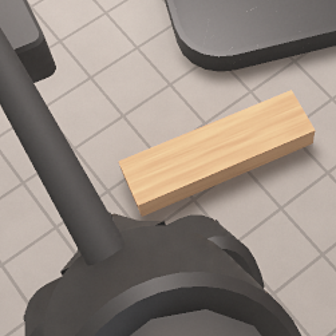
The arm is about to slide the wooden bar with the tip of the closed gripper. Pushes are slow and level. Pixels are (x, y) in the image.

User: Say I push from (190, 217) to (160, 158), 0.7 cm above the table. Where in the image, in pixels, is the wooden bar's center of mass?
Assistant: (218, 152)

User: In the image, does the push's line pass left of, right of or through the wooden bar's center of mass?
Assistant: Left of it

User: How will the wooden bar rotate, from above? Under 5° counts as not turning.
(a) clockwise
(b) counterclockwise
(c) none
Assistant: a
